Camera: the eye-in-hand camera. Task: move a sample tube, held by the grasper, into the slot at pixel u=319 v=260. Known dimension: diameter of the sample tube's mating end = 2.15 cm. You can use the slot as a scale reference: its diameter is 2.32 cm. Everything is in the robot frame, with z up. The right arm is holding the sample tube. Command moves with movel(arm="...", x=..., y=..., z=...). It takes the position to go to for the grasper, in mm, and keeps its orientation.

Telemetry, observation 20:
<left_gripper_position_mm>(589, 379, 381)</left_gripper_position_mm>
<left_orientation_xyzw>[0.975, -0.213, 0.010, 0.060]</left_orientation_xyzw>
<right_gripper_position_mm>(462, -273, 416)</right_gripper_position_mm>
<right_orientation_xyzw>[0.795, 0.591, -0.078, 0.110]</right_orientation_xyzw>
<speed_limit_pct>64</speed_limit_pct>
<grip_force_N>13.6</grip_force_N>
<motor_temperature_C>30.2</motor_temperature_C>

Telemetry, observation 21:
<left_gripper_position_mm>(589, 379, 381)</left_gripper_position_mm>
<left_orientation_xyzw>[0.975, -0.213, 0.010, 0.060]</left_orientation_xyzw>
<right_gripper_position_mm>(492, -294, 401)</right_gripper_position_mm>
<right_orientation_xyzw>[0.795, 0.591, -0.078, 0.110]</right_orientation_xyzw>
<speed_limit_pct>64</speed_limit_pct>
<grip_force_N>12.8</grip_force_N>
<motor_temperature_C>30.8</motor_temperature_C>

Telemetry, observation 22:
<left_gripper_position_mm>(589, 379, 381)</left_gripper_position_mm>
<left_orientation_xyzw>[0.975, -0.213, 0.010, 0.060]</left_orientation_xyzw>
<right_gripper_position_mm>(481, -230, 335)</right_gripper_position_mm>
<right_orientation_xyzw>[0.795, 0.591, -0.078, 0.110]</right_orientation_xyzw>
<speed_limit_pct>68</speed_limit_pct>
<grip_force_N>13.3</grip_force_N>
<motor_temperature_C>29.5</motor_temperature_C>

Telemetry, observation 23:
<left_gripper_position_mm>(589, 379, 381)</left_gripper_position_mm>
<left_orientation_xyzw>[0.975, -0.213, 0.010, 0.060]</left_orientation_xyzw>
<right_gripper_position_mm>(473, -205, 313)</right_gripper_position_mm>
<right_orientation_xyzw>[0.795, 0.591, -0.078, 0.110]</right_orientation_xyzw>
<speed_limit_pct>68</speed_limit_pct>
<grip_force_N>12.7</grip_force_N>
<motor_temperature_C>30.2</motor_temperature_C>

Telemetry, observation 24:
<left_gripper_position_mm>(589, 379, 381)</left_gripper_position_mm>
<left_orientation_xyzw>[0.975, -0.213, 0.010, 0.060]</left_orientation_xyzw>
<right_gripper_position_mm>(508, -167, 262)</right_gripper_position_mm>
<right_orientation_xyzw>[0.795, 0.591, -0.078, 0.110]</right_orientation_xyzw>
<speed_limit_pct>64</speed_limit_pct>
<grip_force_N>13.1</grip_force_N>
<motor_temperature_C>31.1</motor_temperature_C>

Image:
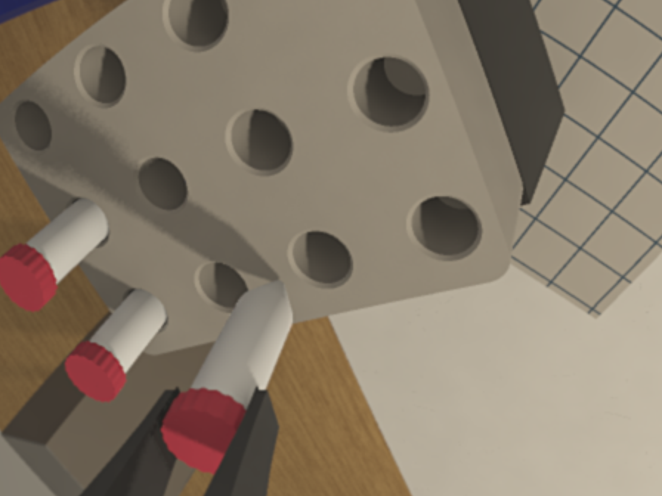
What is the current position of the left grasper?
(589, 379, 381)
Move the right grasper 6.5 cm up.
movel(arm="right", x=508, y=-167, z=327)
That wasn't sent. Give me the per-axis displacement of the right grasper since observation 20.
(46, 106, -154)
